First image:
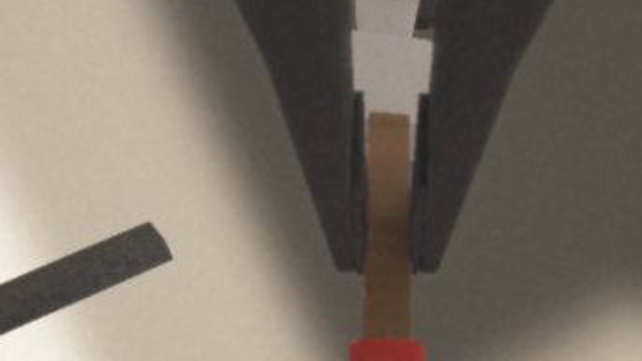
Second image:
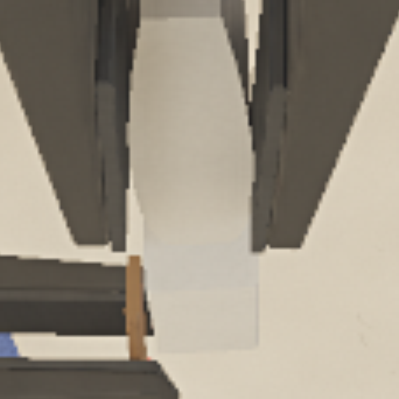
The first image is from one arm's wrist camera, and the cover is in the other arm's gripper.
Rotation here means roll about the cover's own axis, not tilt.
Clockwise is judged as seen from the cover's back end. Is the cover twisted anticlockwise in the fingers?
yes
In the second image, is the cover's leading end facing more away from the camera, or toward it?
away
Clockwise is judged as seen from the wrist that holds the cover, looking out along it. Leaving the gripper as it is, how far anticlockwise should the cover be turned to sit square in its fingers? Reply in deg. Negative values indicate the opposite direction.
-3
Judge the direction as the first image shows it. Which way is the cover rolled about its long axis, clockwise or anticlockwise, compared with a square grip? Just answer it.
clockwise
